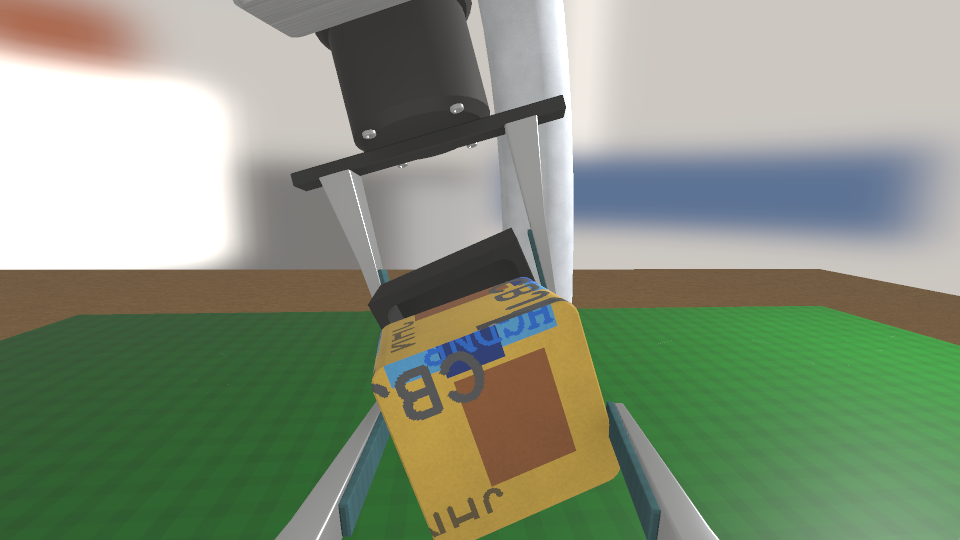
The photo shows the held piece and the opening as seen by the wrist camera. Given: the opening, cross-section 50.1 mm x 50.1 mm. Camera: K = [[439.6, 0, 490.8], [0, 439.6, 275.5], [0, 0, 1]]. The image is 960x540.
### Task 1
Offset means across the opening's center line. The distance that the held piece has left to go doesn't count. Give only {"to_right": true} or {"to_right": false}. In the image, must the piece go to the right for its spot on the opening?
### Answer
{"to_right": false}
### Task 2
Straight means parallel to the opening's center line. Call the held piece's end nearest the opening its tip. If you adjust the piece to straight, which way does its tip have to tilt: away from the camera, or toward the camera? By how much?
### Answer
Toward the camera, 7 degrees
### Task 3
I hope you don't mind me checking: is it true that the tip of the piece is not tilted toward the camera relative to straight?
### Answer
Yes
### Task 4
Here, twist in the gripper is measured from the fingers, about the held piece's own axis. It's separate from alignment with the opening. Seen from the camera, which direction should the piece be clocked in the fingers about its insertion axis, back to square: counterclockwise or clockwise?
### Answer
clockwise
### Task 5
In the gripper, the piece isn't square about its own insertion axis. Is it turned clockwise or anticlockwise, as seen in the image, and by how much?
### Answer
anticlockwise, 18°
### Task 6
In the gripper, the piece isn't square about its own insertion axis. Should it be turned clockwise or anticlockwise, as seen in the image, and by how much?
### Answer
clockwise, 18°
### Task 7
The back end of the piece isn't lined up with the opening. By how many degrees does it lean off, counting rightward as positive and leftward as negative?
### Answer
+9°
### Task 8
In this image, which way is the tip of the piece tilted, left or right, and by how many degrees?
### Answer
Left, 9 degrees
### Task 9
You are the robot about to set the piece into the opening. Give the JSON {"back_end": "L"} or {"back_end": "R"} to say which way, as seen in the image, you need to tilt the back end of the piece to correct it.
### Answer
{"back_end": "L"}
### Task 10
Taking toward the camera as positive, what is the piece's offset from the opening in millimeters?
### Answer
2 mm
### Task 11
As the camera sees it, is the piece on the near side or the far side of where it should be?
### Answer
the near side
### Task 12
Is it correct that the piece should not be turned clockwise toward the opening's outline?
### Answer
Yes
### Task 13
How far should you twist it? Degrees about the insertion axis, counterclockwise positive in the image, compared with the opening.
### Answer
+7
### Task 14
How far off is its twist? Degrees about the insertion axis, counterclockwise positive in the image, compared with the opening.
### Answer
-7
